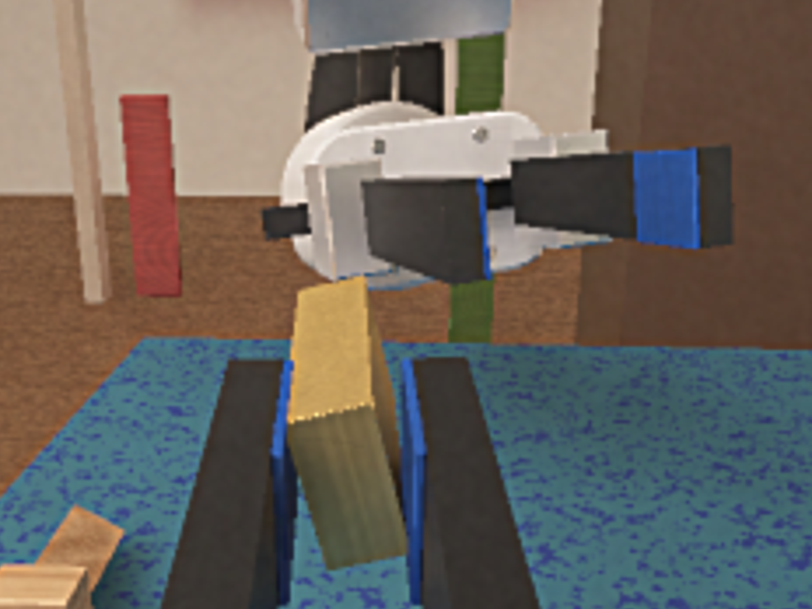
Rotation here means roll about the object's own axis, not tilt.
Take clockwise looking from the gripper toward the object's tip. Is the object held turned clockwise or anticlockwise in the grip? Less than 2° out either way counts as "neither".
Anticlockwise

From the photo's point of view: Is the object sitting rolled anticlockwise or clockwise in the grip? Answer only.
Anticlockwise

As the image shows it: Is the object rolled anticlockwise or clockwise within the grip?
Anticlockwise

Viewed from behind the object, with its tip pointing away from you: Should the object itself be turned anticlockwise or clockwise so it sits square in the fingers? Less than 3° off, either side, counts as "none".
Clockwise
